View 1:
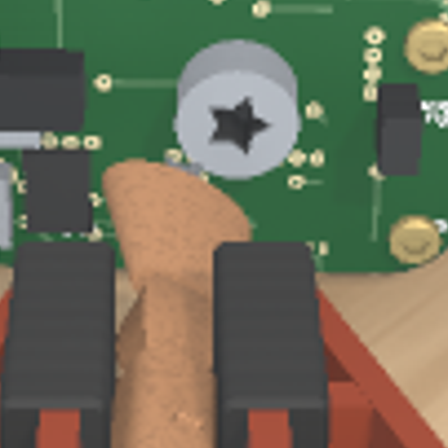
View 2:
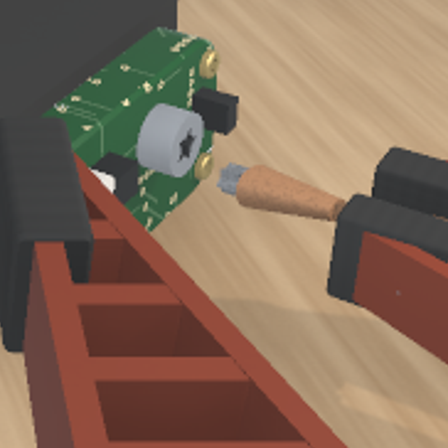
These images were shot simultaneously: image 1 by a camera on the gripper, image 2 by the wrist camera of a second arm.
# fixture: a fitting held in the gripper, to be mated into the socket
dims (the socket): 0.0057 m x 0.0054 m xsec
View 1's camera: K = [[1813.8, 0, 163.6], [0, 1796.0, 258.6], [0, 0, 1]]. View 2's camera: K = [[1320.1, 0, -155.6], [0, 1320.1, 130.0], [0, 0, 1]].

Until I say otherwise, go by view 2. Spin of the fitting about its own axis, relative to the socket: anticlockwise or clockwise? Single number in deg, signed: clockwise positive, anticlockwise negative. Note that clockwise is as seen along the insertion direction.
28.7

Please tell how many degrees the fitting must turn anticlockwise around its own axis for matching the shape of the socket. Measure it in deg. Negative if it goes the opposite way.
28.7

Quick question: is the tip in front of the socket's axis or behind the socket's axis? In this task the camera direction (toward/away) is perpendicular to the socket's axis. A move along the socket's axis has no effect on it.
In front

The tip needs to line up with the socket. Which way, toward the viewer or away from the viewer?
Away
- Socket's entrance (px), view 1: [237, 125]
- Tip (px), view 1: [179, 178]
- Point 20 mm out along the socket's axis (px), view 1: [236, 236]
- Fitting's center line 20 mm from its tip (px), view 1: [171, 293]
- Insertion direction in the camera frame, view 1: [0.04, -0.55, 0.83]
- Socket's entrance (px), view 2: [186, 145]
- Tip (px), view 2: [223, 177]
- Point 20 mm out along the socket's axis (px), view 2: [293, 179]
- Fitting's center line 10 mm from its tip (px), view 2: [279, 193]
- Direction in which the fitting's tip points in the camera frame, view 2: [-0.75, -0.25, 0.62]
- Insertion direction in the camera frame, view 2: [-0.75, -0.28, 0.60]
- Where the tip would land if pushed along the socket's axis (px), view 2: [171, 160]
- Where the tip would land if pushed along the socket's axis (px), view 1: [182, 126]

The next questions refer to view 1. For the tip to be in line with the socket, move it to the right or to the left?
Right
